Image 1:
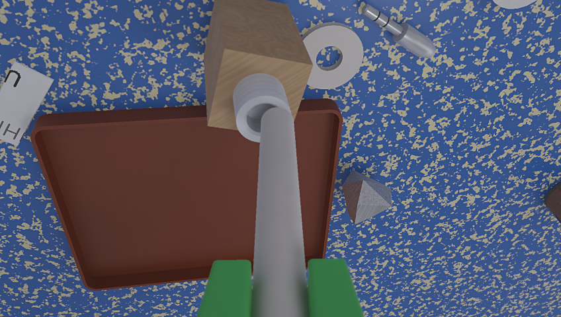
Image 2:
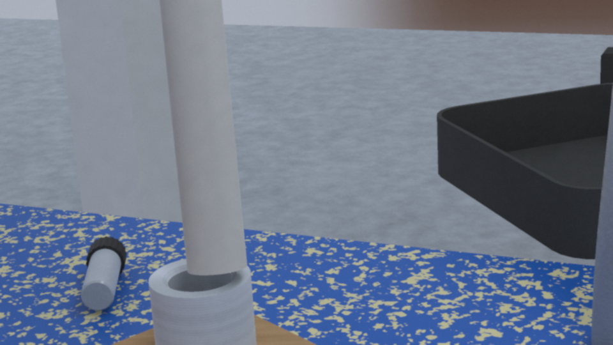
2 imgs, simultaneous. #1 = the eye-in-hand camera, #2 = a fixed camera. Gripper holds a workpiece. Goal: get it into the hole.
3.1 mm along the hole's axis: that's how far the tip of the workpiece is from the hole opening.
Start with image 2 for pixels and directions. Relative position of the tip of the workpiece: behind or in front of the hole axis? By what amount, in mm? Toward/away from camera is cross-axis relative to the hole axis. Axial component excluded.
3.4 mm in front
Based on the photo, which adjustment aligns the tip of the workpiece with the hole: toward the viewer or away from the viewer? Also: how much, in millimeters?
3.4 mm away
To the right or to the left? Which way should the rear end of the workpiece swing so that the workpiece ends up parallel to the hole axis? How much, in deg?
0°
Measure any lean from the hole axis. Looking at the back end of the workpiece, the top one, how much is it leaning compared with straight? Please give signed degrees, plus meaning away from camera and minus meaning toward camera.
+11°
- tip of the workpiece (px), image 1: x=277, y=122
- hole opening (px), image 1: x=264, y=119
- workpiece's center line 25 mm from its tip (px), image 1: x=277, y=149
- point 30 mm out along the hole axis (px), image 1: x=273, y=161
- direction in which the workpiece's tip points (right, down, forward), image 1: [-0.01, -0.51, 0.86]
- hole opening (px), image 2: x=199, y=276
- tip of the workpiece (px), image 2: x=217, y=268
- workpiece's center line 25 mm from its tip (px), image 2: x=207, y=165
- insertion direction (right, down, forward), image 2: [0.06, 0.95, 0.32]
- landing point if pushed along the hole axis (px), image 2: x=218, y=280
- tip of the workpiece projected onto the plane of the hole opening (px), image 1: x=276, y=118
